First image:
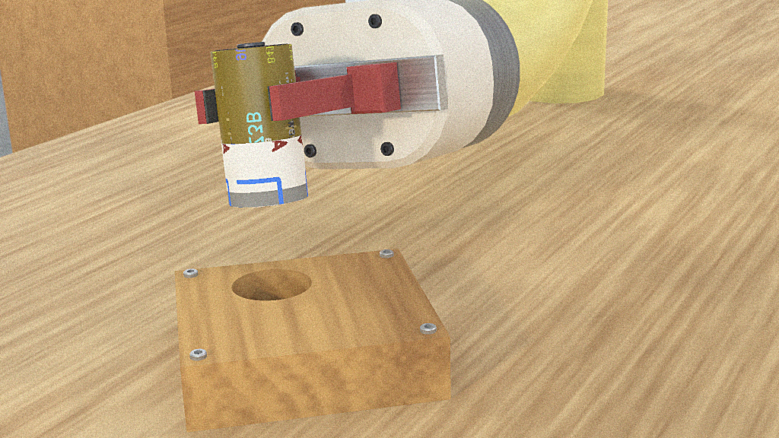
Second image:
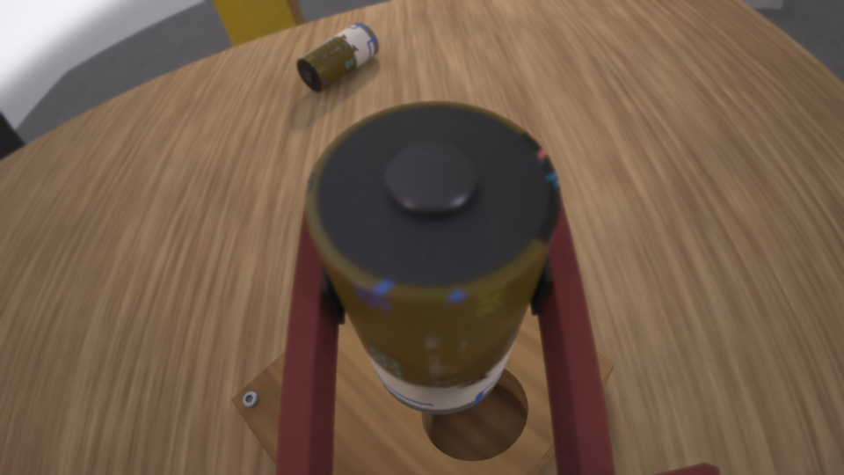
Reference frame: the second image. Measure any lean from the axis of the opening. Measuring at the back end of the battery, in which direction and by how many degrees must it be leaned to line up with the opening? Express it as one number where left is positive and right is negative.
+7°

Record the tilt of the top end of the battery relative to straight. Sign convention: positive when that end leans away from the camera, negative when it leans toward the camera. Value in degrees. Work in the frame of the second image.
-9°

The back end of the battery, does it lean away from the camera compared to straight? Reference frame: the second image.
No

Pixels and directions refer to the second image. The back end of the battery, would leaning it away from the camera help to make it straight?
Yes

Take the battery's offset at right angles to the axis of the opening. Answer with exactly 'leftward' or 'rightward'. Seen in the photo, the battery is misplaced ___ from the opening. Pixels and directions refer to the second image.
leftward

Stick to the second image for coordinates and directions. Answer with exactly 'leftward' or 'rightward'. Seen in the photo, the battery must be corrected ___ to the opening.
rightward

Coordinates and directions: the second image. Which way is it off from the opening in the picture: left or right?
Left

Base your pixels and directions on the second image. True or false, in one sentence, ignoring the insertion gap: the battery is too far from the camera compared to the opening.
True, it is too far from the camera.
